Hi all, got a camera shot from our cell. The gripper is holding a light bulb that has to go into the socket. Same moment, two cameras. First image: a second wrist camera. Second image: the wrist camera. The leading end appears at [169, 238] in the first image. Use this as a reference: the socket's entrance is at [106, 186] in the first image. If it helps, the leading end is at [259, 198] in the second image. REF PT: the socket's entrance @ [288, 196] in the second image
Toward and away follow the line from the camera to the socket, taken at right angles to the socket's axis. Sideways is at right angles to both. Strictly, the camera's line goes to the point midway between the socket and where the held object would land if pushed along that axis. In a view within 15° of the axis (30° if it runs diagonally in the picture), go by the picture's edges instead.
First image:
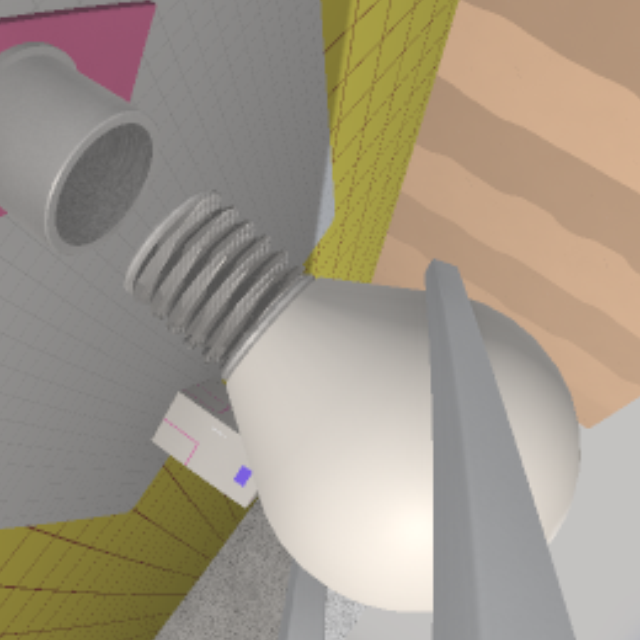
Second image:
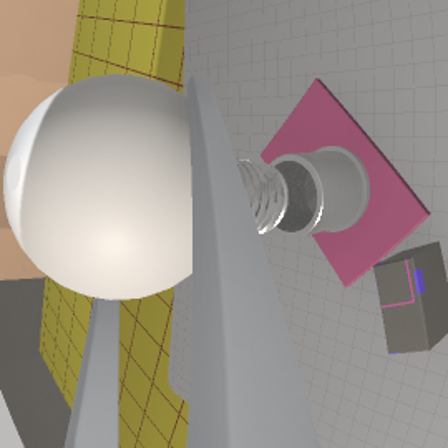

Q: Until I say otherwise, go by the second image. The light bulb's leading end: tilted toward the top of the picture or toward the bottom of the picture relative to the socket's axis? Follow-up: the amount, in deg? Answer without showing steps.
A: Down, 6.5 deg

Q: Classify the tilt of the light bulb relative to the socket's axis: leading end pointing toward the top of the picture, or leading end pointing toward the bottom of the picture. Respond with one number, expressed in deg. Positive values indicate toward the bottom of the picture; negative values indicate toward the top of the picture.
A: +6.5
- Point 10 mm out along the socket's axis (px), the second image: [270, 199]
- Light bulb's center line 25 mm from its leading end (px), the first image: [269, 328]

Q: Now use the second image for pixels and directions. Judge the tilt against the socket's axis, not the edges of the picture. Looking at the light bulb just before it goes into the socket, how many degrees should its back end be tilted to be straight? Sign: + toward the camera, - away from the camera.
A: -8.5°

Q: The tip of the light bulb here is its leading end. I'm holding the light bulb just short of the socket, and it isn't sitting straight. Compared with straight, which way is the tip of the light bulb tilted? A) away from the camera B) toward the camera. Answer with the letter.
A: A
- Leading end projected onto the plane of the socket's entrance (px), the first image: [104, 193]
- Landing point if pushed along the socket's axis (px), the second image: [291, 193]

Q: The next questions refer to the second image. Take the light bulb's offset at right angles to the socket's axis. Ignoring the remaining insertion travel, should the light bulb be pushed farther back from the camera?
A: Yes.

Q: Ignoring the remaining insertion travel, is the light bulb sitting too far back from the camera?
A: No.
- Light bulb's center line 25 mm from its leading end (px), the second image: [210, 195]
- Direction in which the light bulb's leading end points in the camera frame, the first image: [-0.76, -0.64, 0.10]
